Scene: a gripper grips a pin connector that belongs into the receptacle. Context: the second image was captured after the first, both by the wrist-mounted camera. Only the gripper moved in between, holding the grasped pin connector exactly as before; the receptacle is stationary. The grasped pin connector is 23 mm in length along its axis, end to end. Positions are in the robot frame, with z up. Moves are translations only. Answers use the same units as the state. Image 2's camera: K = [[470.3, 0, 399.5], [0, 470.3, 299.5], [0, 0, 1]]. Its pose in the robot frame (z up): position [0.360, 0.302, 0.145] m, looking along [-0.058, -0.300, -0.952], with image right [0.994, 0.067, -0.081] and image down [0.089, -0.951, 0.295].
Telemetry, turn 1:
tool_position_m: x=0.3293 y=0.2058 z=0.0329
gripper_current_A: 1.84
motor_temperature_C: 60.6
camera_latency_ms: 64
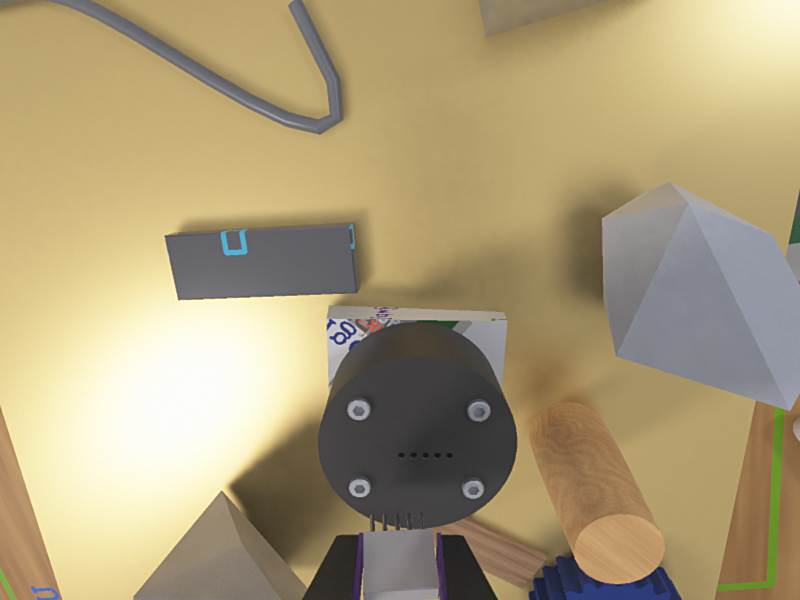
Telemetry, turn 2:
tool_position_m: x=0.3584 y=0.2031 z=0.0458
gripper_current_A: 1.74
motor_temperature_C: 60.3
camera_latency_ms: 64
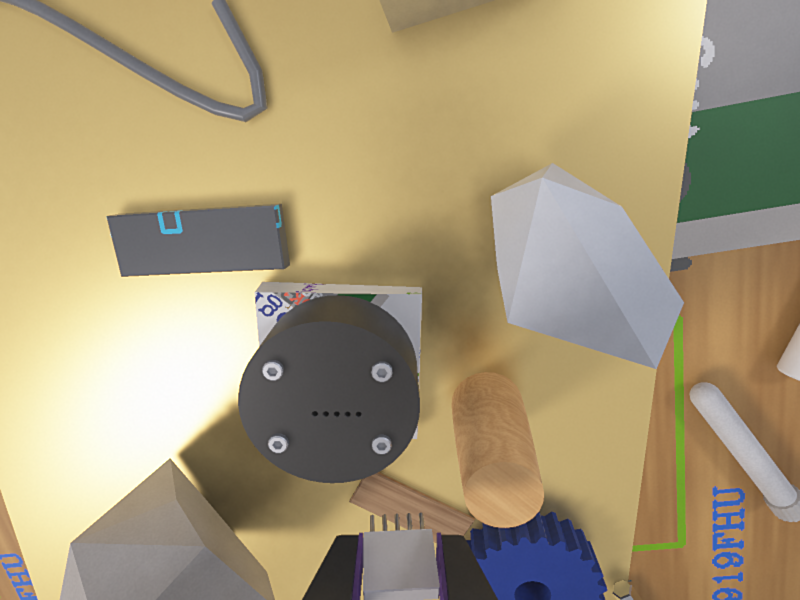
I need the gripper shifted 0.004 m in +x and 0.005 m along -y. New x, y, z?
x=0.3624 y=0.1981 z=0.0458
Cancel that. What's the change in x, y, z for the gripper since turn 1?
x=0.0291 y=-0.0027 z=0.0129
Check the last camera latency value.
64 ms
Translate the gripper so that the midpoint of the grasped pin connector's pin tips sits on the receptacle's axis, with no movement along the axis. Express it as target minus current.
x=-0.0205 y=0.0178 z=0.0016
